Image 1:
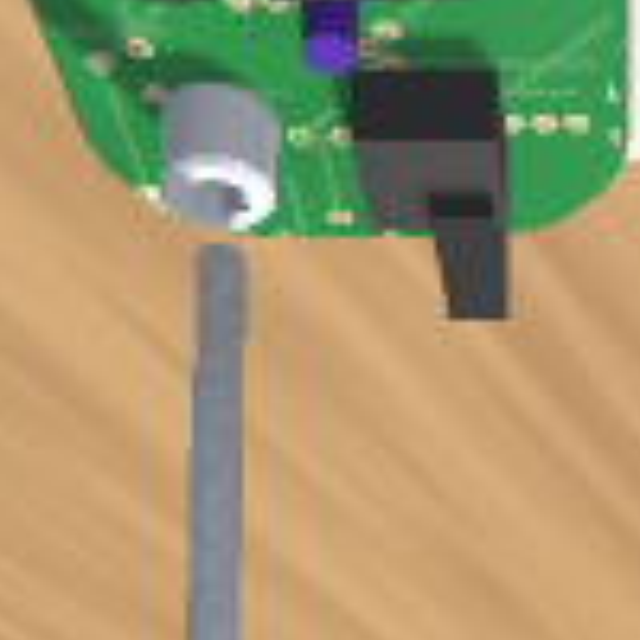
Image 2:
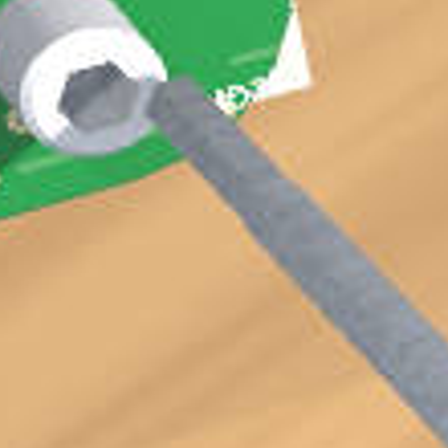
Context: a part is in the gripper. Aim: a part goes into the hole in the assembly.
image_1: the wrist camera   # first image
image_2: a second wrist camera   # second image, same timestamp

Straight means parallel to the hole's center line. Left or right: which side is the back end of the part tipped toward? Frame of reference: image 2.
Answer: Right
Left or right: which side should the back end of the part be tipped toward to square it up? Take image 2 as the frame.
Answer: Left
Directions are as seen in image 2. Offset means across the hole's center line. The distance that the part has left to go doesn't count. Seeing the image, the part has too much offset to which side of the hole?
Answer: The right
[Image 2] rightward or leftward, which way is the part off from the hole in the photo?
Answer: rightward
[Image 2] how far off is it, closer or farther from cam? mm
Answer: farther, 1 mm
